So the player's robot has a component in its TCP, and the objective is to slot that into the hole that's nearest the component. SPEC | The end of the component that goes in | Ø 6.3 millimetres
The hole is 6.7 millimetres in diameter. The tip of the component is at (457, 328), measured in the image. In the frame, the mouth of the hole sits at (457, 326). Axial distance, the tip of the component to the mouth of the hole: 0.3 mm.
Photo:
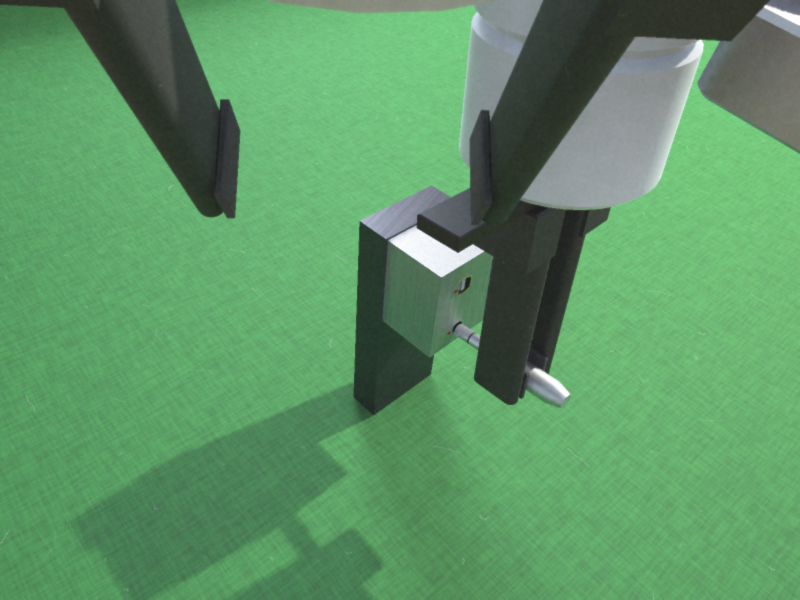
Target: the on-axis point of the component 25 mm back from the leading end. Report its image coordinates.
(497, 355)
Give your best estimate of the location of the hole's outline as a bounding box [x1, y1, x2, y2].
[452, 321, 461, 332]
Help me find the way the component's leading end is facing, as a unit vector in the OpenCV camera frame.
[-0.70, -0.48, 0.53]
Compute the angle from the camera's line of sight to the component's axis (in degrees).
63.3
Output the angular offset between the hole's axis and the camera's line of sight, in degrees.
65.7
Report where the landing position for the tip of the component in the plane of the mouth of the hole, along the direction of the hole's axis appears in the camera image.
(456, 328)
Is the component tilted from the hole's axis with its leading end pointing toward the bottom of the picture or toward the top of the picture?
down
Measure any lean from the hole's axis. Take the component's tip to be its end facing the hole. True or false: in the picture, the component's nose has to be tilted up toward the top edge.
True
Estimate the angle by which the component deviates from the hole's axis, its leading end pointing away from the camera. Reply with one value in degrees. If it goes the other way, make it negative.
+2.6
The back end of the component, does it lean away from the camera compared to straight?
No
